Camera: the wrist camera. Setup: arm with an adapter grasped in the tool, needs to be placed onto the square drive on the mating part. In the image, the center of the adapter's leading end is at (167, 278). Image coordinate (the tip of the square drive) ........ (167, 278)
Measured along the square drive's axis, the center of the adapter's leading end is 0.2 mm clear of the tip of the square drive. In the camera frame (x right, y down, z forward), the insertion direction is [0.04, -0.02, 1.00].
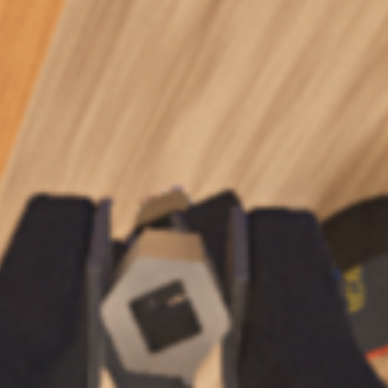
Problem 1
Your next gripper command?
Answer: It's lined up and straight, so push it straight on.

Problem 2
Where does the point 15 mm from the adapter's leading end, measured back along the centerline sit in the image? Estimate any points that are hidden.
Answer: (166, 296)

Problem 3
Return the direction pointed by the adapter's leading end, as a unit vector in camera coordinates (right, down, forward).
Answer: [0.04, -0.01, 1.00]

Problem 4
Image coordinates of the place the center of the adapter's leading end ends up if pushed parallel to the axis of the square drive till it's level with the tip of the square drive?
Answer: (167, 278)

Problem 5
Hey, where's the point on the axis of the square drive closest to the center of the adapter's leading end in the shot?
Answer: (167, 278)

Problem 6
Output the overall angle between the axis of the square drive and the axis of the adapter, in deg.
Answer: 0
